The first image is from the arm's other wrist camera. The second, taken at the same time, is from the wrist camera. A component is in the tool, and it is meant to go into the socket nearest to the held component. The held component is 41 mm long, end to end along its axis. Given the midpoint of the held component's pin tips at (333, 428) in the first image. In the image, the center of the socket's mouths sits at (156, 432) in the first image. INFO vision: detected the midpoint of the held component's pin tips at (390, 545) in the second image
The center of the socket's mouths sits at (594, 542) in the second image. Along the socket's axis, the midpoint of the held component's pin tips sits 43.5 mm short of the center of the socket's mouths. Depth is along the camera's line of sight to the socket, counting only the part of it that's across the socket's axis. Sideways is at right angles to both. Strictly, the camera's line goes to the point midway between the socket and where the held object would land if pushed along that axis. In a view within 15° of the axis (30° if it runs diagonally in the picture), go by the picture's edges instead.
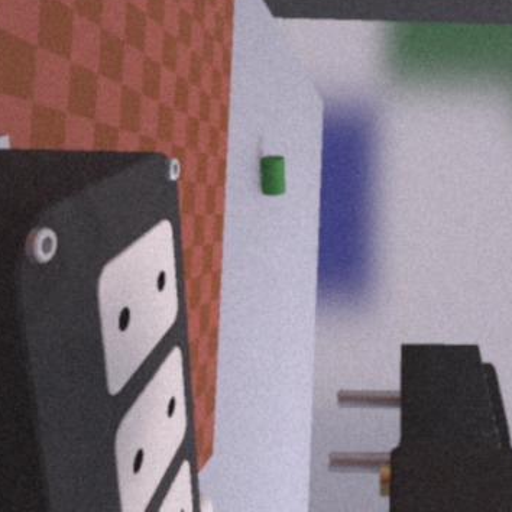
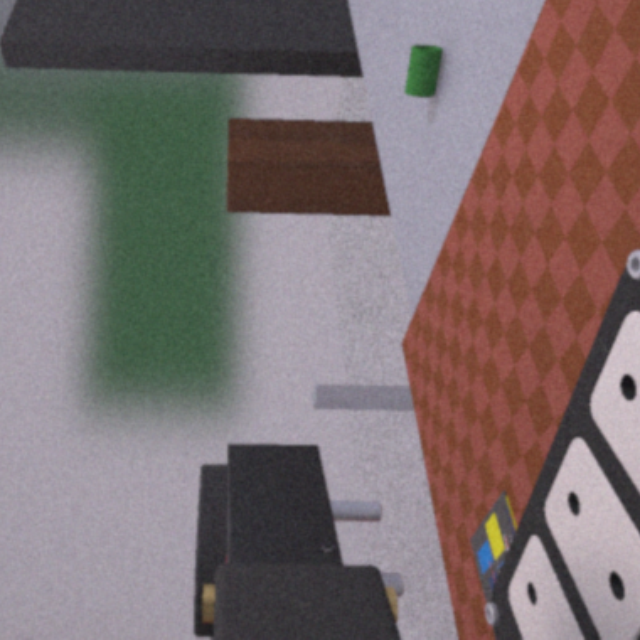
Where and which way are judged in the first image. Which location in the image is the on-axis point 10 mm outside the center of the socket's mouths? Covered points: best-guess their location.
(196, 432)

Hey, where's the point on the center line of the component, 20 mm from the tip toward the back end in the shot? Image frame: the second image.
(297, 544)

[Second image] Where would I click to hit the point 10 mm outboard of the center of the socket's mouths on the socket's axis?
(547, 541)

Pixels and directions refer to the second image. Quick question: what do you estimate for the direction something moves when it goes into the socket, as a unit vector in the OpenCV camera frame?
[1.00, 0.02, 0.02]

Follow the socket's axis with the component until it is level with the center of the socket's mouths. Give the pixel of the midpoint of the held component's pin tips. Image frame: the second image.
(591, 548)

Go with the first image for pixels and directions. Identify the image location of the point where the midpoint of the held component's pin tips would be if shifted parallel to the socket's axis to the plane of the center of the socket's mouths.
(155, 426)

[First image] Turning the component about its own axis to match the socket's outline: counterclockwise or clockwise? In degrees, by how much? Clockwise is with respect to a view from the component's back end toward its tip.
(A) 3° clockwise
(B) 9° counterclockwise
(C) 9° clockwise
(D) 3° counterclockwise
C

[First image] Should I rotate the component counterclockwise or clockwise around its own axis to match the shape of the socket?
clockwise

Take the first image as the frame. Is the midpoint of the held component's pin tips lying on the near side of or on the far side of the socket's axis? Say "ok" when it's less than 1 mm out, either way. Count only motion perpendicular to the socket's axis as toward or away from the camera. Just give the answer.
near side

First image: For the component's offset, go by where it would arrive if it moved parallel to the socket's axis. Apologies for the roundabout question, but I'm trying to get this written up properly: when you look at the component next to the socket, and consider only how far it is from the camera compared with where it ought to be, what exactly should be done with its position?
Move it farther from the camera
